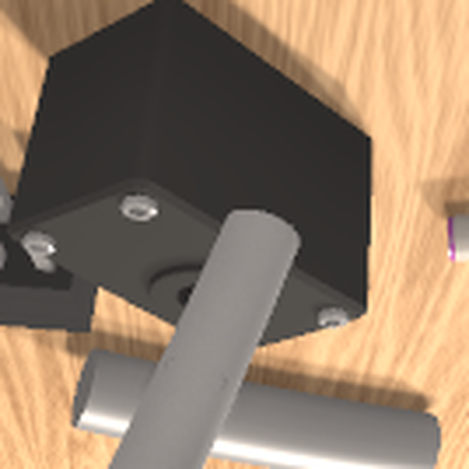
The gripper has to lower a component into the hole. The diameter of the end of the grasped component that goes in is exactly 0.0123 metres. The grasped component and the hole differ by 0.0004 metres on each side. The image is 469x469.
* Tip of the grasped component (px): (262, 231)
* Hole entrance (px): (211, 299)
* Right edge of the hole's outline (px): (246, 302)
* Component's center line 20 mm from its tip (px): (216, 336)
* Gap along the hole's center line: 4 mm
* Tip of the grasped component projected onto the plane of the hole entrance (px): (265, 208)

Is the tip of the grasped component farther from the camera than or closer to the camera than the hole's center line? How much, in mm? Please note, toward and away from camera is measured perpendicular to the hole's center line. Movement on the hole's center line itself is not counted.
36 mm closer

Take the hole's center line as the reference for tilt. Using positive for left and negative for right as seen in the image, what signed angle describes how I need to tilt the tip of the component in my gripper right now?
15°

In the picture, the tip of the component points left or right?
right
